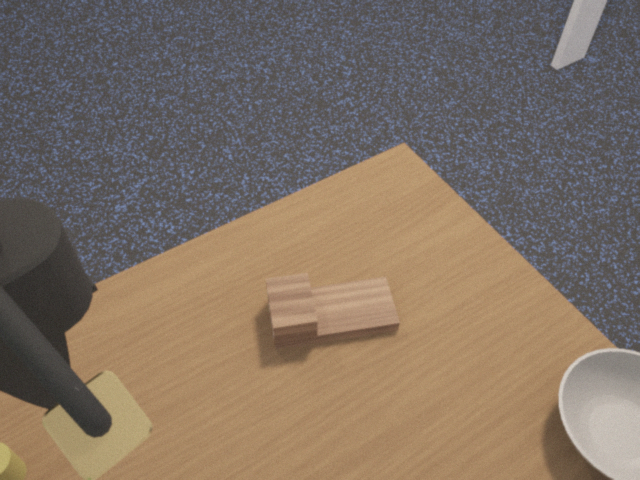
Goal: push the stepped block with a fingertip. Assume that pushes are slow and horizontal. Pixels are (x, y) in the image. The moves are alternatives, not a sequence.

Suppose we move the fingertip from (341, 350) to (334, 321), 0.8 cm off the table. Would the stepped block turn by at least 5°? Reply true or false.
true

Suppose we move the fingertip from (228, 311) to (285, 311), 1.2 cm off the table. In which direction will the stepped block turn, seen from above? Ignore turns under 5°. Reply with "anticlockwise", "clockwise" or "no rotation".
no rotation

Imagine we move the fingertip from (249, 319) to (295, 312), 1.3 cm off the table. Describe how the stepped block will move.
It slides along with almost no turn.
